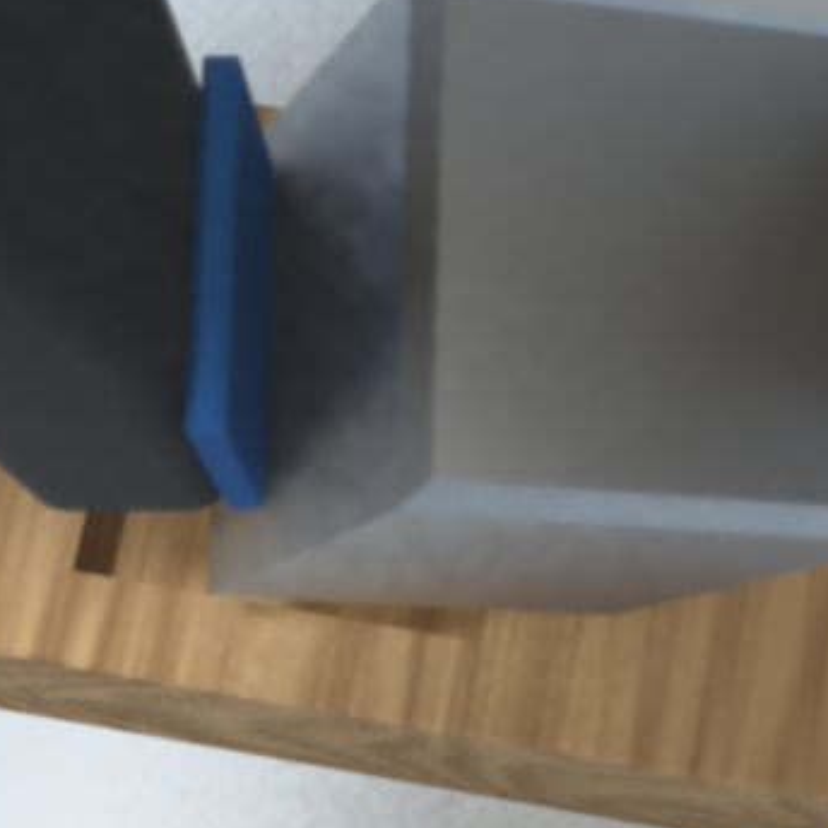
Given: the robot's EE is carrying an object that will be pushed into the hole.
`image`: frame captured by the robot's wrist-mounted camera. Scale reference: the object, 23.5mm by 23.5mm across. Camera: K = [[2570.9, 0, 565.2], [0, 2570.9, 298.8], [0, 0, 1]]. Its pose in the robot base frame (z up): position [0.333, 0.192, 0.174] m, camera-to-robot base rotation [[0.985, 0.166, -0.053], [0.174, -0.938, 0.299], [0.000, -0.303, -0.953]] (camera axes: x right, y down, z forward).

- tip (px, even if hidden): (415, 399)
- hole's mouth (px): (317, 408)
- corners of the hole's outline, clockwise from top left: (163, 186), (553, 252), (479, 642), (71, 570)
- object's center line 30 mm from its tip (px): (600, 293)
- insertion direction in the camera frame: [0.00, 0.30, 0.95]
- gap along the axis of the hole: 0.57 cm
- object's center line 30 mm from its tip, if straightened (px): (379, 224)
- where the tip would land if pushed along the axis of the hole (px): (421, 425)
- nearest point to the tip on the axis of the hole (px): (308, 382)
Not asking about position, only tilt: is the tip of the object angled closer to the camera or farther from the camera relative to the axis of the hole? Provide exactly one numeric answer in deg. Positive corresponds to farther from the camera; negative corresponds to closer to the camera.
+10.9
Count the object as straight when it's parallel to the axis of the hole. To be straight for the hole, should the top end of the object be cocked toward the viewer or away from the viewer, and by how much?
Away from the viewer, 10.9°
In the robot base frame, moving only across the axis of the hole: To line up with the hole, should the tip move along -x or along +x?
-x
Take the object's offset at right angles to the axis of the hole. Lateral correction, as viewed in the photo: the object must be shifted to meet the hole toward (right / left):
Left
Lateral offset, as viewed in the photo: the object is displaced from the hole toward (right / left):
Right
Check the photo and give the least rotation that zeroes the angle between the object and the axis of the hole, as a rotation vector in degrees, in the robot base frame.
[-2, -20, 0]
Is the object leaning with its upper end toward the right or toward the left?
Its upper end is leaning toward the right.
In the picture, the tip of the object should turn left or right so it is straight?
right
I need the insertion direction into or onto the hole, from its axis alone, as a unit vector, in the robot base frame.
[0.00, 0.00, -1.00]
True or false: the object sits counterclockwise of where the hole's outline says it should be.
True.
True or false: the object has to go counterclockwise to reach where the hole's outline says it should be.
False.
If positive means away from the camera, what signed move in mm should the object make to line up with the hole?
+2.7 mm
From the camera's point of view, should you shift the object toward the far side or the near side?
The far side
